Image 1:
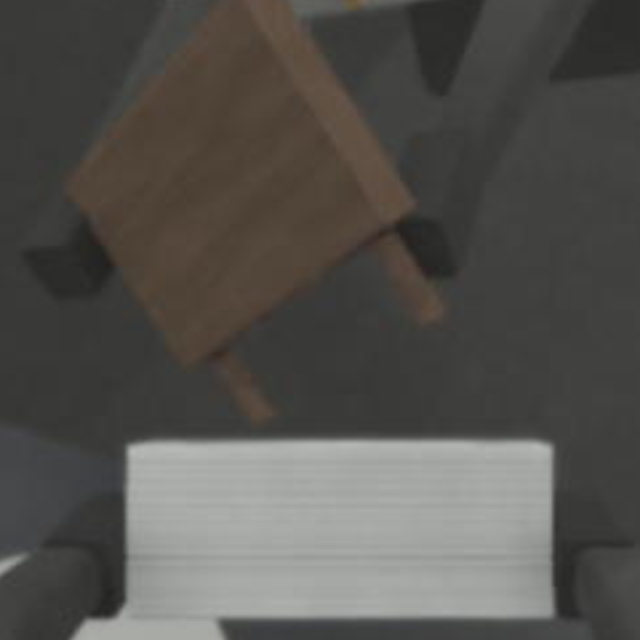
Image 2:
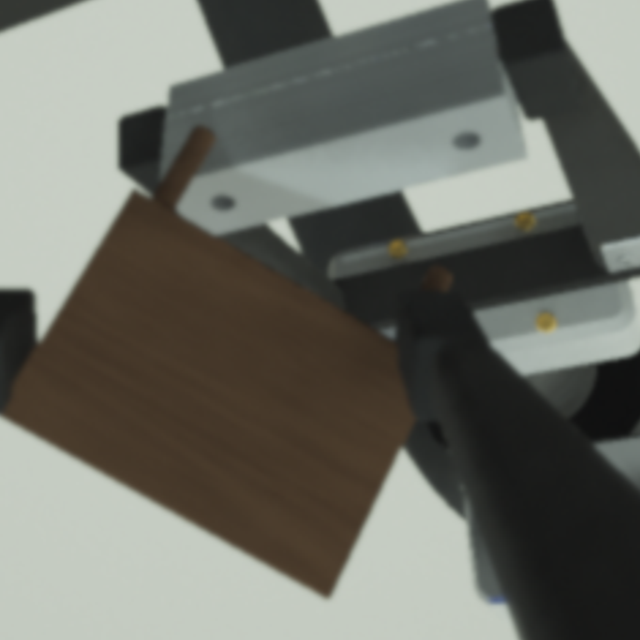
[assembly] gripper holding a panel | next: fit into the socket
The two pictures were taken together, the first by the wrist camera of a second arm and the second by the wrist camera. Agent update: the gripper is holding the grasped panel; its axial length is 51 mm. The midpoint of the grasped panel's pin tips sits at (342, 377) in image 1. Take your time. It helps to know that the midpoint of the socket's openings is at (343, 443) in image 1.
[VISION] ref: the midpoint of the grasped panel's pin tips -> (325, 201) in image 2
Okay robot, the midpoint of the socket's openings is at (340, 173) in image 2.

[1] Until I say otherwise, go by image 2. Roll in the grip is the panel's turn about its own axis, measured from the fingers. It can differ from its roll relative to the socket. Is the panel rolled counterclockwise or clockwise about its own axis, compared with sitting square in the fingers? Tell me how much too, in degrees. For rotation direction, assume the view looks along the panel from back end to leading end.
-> Clockwise, 14°
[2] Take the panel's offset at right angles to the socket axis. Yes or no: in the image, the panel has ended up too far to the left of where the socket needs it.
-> Yes
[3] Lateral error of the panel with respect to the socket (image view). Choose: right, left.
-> Left
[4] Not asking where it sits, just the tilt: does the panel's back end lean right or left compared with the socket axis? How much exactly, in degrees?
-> Left, 29°
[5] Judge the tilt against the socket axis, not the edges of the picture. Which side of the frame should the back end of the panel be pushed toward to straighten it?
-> Right
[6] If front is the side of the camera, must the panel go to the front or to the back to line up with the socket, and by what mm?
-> To the back, 5.6 mm.
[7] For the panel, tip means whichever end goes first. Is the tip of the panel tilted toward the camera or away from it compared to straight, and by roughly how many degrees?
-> Toward the camera, 17°
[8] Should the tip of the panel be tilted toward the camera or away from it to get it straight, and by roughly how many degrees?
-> Away from the camera, 17°
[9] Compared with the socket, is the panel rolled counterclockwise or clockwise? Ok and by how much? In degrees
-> Clockwise, 42°
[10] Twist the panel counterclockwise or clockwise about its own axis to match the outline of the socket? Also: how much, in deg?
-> Counterclockwise, 42°
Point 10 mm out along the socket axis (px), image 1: (343, 375)
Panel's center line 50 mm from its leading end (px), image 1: (161, 96)
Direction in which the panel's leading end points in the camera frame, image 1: [0.54, 0.84, 0.07]
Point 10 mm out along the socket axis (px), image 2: (342, 222)
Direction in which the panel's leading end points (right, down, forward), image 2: [0.47, -0.83, 0.30]
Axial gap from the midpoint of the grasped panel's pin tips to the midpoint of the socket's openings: 9.9 mm
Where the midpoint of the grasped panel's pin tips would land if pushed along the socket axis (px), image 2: (324, 152)
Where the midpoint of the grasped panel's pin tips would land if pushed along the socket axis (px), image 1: (342, 441)
